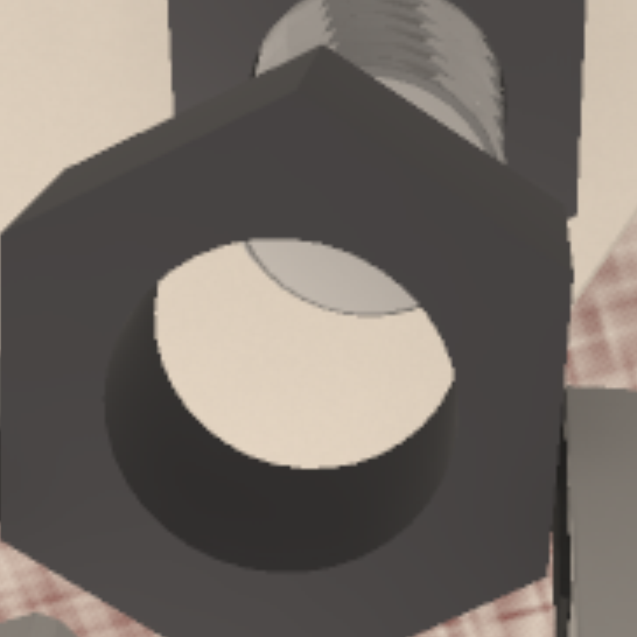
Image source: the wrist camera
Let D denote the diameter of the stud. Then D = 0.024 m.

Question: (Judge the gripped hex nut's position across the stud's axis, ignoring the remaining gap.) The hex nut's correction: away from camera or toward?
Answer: Toward the camera.
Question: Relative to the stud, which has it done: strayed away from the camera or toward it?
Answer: away
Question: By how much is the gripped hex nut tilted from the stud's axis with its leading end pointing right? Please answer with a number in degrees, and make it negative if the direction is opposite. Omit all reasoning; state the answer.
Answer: 2
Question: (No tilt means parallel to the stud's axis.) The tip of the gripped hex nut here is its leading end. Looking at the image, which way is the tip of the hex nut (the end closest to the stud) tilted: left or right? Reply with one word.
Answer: right
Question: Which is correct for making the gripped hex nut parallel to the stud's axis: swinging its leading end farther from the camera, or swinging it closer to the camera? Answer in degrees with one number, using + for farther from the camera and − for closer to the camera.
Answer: -10
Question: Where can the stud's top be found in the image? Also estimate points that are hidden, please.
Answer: [366, 198]
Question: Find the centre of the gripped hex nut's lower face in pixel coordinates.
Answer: [309, 324]
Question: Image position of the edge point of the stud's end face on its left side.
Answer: [237, 179]
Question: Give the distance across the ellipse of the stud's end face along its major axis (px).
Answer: 259 px
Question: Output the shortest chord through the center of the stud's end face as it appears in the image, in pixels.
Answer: 235 px
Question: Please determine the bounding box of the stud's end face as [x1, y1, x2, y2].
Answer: [237, 77, 494, 312]
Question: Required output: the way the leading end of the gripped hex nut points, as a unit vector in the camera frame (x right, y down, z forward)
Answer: [-0.01, -0.29, 0.96]
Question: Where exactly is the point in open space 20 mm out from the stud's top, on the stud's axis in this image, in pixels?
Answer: [353, 304]
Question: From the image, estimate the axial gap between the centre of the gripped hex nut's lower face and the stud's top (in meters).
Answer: 0.0143 m
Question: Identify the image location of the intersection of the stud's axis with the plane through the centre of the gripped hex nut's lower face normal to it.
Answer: [357, 272]
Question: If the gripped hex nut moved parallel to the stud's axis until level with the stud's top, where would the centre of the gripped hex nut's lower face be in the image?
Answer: [322, 247]
